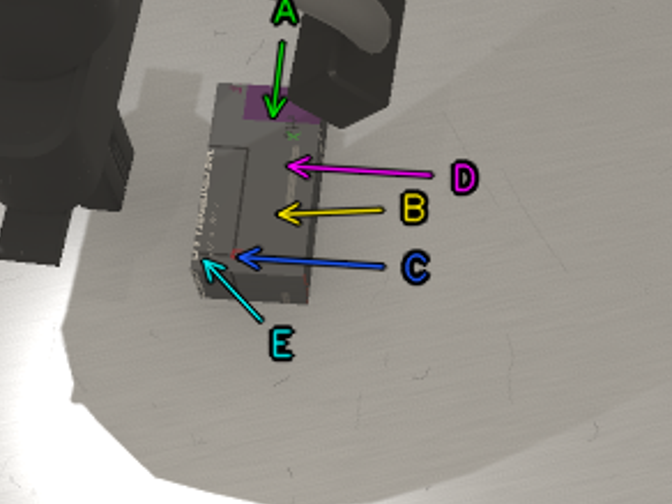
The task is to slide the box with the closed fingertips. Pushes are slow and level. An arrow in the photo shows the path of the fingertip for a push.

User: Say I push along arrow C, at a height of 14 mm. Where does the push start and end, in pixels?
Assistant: From [382, 266] to [240, 257]

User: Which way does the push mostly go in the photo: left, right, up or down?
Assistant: left

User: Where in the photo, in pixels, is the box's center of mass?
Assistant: [262, 192]

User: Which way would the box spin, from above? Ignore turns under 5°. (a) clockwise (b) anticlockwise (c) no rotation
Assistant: a
